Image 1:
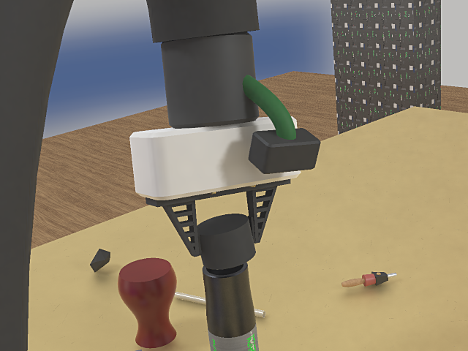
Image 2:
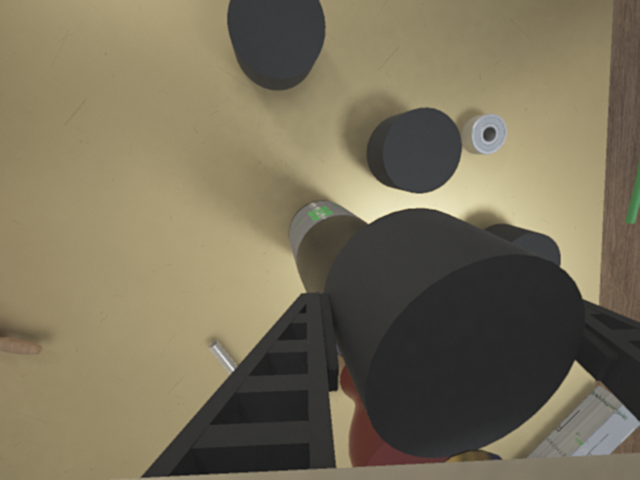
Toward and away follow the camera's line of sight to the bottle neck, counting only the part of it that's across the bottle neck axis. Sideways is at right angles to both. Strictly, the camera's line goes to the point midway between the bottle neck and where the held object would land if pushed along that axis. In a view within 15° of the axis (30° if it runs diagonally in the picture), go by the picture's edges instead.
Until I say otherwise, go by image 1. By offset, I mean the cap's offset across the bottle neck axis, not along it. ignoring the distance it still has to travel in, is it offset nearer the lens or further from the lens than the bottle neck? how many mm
nearer the lens, 11.9 mm

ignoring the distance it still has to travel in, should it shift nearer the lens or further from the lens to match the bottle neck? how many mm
further from the lens, 11.9 mm

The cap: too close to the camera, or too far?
Too close

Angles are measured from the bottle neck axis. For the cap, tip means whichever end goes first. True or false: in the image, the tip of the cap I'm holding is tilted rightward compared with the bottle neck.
True

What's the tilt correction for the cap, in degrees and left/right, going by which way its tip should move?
6° left

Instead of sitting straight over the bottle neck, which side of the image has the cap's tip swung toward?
Right

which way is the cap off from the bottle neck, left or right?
right

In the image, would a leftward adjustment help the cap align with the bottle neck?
Yes

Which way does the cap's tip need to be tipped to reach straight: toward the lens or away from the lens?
Away from the lens, by 4°.
